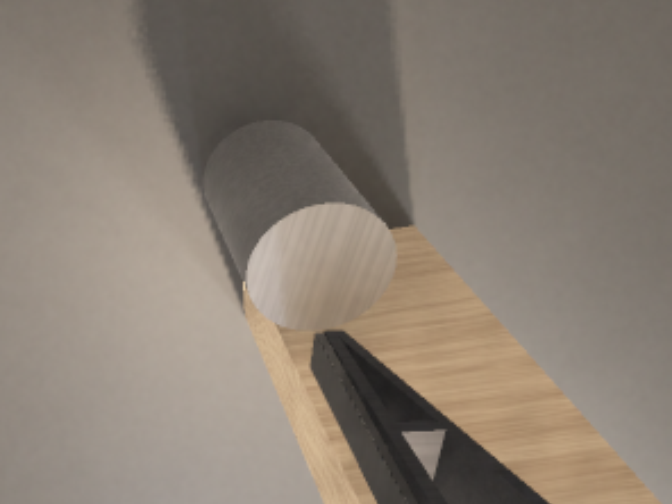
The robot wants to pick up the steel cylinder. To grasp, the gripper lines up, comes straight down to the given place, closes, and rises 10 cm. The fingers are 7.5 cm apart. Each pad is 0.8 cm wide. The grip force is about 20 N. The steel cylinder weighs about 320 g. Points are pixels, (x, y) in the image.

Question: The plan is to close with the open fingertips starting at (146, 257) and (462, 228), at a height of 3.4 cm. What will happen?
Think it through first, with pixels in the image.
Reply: Way in: clear.
The fingers overlap it by 1.3 cm from their tips.
Width at the pads: 3.2 cm
Once gripped, the pads press on it head-on.
Weight: about 320 g
Center of mass: (289, 218), 0.1 cm horizontally from the middle of where it's gripped
The pads can hold that.
Answer: It's held firmly, and lifts cleanly.
